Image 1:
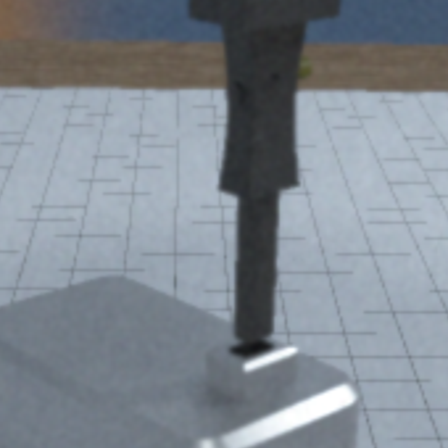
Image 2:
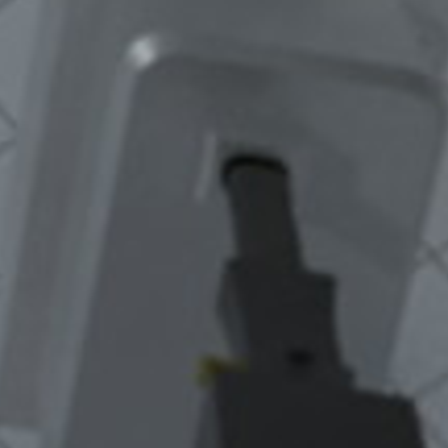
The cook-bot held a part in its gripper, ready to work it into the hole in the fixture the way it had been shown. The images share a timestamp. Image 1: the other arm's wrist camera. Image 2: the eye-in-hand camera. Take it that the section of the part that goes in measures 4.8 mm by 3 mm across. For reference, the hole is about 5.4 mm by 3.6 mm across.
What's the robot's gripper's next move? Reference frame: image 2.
It's lined up and straight, so slide it straight in.
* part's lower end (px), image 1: x=253, y=335
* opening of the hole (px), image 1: x=251, y=348
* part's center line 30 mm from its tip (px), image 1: x=264, y=37
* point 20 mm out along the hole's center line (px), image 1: x=257, y=162
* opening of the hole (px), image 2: x=255, y=176
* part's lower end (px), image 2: x=257, y=183
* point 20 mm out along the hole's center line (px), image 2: x=281, y=317
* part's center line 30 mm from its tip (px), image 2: x=296, y=418
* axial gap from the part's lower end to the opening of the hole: 1.6 mm
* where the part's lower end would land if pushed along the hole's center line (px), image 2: x=255, y=173
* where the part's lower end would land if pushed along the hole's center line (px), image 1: x=253, y=348
